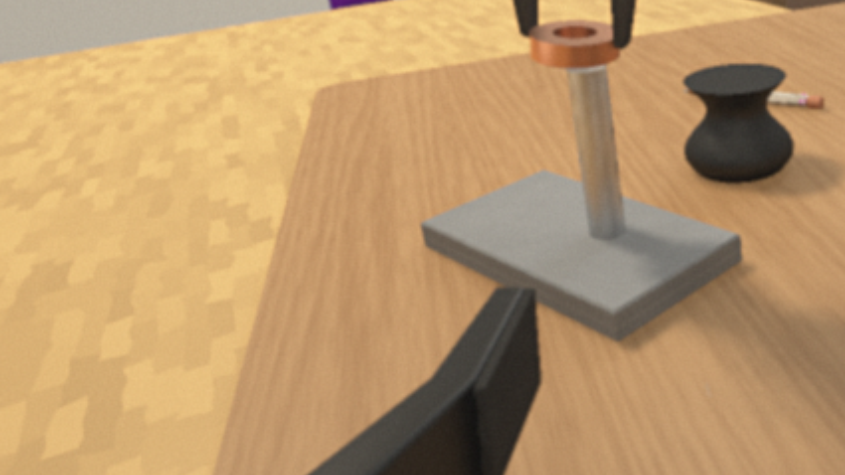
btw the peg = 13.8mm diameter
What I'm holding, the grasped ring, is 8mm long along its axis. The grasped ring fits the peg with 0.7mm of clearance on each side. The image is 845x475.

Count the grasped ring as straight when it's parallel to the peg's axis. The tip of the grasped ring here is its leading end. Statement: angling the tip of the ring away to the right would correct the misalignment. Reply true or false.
true

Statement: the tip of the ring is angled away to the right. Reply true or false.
false

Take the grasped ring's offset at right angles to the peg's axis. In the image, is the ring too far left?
Yes

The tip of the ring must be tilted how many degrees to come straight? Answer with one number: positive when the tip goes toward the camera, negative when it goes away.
+3°

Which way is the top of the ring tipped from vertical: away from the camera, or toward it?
toward
